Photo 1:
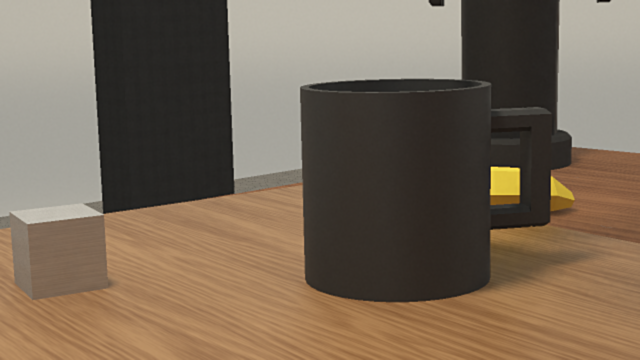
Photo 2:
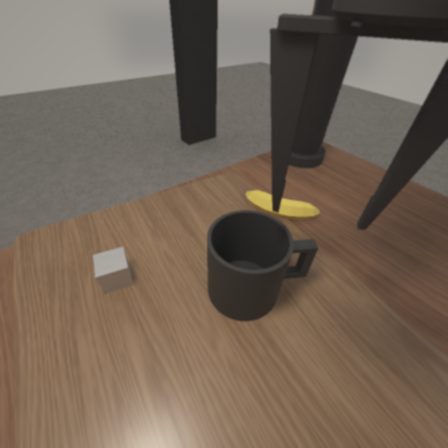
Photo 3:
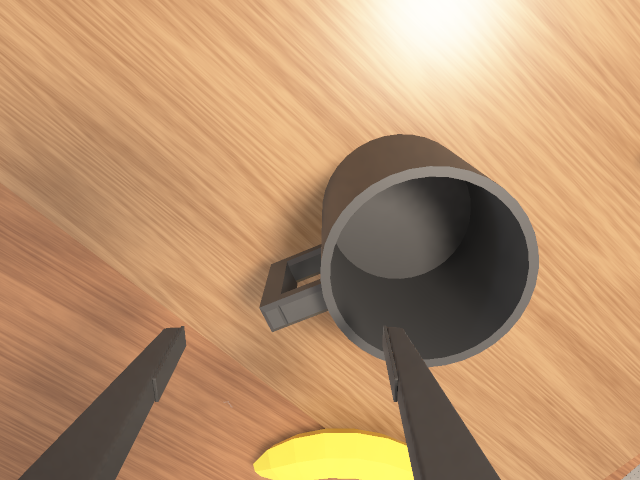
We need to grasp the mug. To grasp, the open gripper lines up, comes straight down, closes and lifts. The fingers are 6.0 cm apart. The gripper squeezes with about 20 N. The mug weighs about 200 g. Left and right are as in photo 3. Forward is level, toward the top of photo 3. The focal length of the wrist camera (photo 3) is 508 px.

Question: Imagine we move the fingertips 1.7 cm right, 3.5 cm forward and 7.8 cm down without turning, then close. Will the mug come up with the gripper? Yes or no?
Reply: Yes

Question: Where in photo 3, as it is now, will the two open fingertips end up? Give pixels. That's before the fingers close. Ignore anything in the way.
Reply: (265, 171) and (406, 170)

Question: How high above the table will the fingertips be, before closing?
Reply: 3.3 cm

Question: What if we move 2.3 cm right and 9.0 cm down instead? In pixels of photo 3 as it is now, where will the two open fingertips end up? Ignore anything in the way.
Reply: (284, 239) and (412, 239)

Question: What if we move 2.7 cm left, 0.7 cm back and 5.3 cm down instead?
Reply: (155, 285) and (302, 284)

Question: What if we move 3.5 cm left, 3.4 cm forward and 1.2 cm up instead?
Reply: (26, 243) and (256, 242)

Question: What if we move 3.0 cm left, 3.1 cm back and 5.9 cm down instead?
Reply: (157, 329) and (295, 329)

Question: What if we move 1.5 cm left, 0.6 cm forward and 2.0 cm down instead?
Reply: (153, 289) and (331, 289)

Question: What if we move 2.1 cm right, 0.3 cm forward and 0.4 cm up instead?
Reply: (253, 334) and (457, 334)

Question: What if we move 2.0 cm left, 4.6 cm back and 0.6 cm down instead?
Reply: (144, 445) and (318, 445)
